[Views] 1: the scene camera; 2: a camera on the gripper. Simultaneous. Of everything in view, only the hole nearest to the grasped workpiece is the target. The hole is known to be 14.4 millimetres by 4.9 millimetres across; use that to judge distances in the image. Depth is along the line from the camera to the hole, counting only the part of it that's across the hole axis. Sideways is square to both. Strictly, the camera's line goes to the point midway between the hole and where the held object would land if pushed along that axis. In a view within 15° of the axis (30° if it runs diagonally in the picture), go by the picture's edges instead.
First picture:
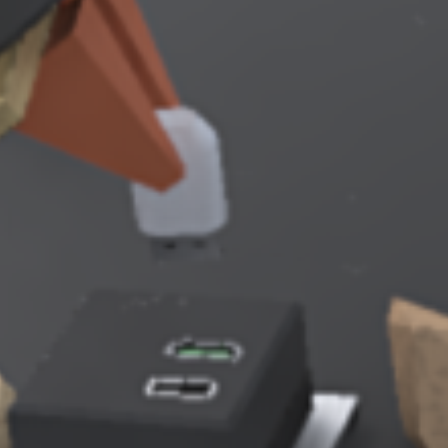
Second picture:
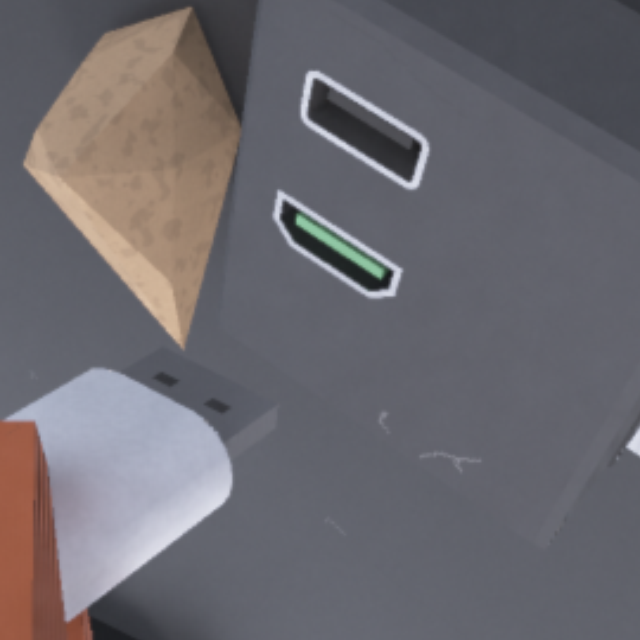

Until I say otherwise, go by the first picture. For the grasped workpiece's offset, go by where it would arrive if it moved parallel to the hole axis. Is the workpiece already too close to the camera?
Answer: No
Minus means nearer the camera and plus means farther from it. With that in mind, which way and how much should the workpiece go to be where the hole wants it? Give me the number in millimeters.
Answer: -2.5 mm
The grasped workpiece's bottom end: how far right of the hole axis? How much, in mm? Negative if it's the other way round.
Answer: -1.5
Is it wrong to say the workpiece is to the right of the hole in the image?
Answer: Yes
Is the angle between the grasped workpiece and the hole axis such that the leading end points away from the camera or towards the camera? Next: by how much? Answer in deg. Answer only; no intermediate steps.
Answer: Away, 12 degrees
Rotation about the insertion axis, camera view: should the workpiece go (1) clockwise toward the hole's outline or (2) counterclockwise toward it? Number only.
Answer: 1
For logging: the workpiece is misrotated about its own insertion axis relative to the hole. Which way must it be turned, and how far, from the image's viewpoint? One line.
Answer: clockwise 13 degrees
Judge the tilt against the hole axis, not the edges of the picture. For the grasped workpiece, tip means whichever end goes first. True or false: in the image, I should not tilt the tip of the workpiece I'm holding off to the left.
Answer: False
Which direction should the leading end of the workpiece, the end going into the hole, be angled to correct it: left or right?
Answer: left
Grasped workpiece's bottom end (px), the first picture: [187, 254]
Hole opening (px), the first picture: [204, 349]
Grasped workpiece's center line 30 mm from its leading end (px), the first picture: [171, 139]
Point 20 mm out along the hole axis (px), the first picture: [195, 265]
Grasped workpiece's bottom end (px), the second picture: [219, 393]
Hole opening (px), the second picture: [334, 250]
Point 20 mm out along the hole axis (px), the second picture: [213, 359]
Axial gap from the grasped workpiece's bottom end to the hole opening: 21.5 mm
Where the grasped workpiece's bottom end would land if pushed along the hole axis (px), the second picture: [348, 273]
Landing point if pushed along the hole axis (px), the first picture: [197, 344]
